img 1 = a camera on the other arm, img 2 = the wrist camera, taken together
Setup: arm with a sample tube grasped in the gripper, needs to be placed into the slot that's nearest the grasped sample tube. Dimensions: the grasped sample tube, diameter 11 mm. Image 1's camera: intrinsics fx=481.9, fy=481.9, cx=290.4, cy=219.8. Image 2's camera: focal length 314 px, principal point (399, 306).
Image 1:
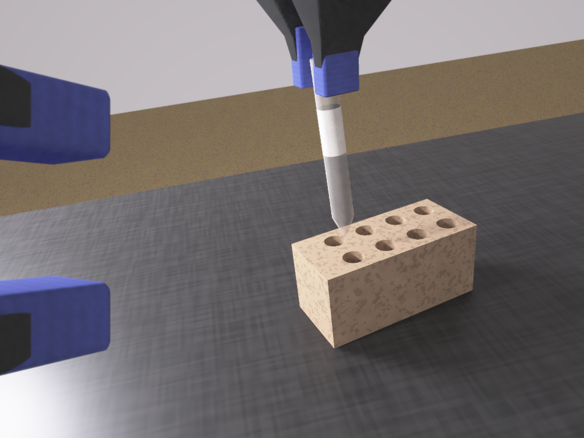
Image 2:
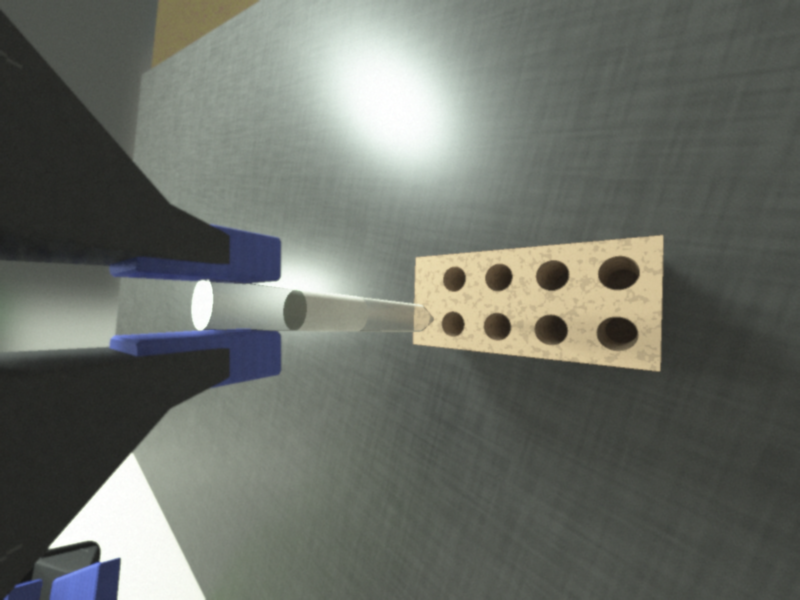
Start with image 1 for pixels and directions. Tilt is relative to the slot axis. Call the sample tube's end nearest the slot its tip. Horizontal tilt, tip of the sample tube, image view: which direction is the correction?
Left
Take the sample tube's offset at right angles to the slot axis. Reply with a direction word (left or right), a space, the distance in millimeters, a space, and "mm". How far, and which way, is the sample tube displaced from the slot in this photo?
left 3.4 mm
